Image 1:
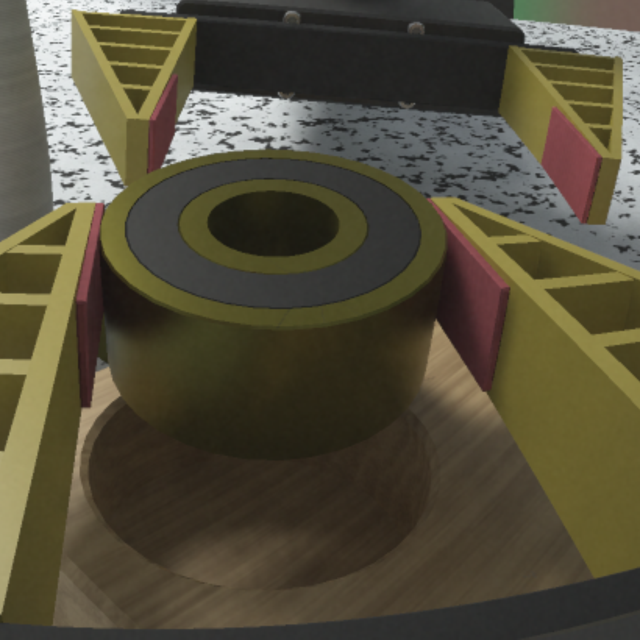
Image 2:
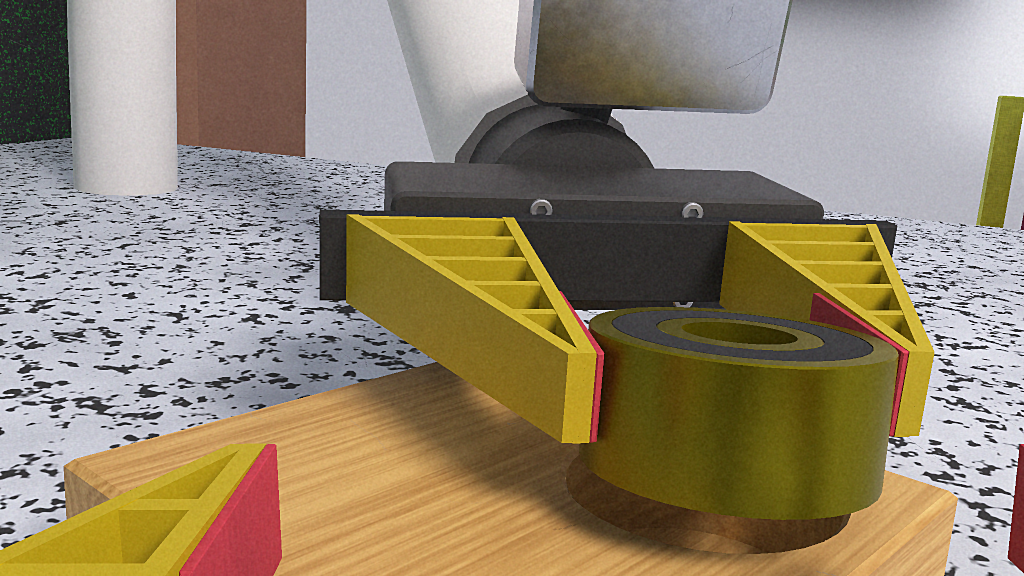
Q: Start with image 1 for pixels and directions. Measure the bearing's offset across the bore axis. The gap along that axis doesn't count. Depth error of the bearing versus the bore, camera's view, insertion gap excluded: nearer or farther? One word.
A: farther
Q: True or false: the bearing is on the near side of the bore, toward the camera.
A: False
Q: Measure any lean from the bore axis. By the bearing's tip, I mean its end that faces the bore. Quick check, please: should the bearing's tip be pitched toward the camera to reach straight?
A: Yes
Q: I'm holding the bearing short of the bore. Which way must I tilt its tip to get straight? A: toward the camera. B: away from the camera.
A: A
